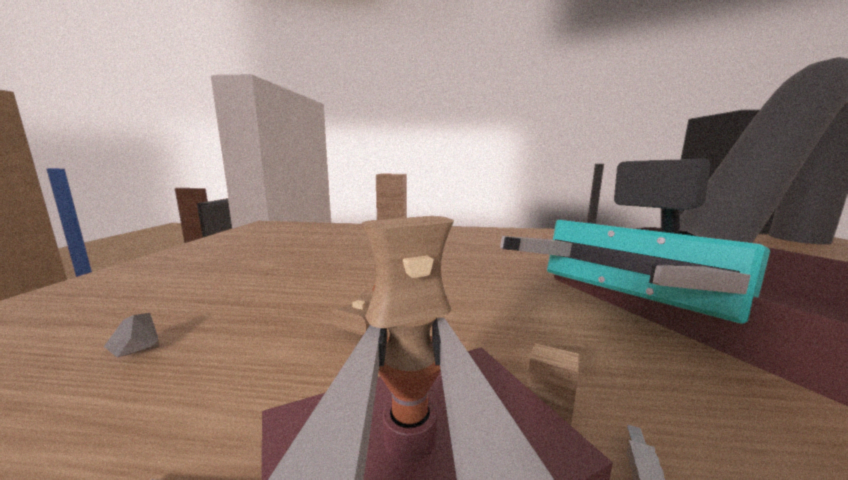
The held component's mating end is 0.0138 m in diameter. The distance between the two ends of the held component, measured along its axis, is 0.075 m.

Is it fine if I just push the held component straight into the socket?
Yes. It's lined up and straight, so push it straight in.
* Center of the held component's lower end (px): (410, 410)
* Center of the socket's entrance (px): (410, 412)
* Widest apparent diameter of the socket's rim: 40 px
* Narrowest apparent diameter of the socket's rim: 31 px
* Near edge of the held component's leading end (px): (410, 423)
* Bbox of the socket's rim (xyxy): [389, 397, 430, 428]
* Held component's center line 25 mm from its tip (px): (409, 353)
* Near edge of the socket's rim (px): (410, 428)
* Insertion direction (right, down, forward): [-0.01, 0.97, 0.25]
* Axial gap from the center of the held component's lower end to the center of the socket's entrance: 1 mm
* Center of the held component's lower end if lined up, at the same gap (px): (410, 410)
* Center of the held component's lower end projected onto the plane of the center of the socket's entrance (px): (410, 412)
